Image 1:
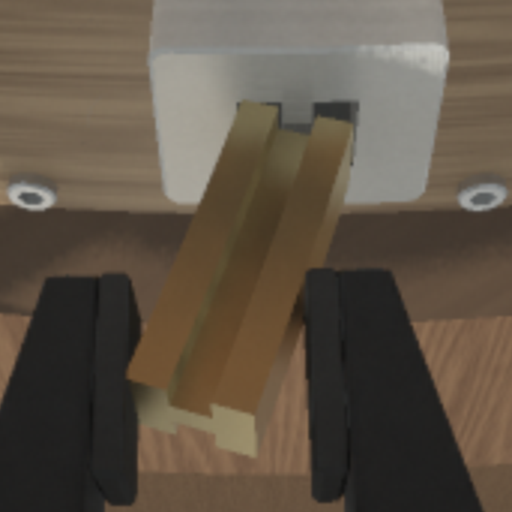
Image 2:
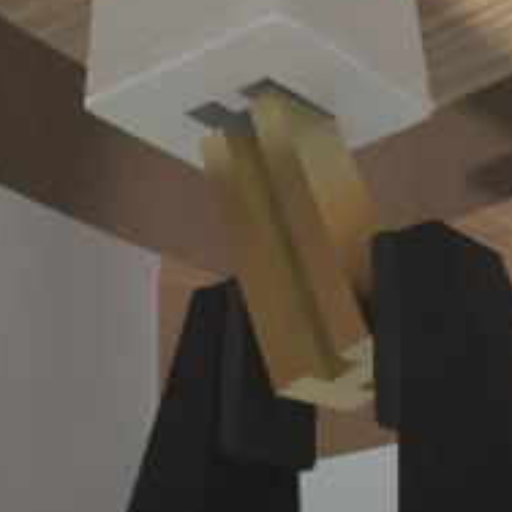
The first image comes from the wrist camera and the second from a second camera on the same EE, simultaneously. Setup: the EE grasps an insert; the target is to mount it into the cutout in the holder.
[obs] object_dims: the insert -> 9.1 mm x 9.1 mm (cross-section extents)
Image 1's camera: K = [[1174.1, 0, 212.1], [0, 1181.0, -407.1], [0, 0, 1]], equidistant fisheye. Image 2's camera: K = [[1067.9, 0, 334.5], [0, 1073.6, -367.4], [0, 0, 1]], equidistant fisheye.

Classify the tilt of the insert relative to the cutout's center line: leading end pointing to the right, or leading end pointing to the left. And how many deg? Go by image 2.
12.9 degrees left
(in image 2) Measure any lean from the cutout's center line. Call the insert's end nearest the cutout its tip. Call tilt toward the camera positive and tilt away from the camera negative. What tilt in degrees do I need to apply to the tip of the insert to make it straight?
+10.7°
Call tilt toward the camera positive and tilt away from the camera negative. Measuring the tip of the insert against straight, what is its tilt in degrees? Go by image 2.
-10.7°
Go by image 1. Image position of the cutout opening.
(296, 136)
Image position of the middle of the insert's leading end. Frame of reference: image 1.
(297, 143)
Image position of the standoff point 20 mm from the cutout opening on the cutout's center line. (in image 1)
(299, 353)
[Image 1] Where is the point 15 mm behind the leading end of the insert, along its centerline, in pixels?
(239, 298)
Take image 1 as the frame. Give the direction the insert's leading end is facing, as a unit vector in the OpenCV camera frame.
[0.32, -0.47, 0.82]
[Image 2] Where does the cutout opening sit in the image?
(260, 116)
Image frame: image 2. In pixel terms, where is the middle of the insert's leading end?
(268, 134)
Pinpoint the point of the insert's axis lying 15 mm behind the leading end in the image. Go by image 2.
(317, 267)
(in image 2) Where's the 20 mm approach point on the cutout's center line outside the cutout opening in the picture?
(270, 324)
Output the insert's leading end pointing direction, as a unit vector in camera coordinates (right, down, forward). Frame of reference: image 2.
[-0.30, -0.39, 0.87]
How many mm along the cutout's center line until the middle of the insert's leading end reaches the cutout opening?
1 mm
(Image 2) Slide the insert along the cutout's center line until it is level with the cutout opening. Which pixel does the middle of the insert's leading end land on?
(268, 120)
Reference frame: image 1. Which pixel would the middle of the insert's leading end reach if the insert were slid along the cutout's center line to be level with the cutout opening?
(296, 129)
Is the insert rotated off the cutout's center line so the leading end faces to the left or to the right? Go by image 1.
right
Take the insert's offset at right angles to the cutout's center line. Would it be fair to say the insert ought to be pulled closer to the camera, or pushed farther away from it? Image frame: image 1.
pushed
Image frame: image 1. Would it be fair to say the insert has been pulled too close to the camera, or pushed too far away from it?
pulled
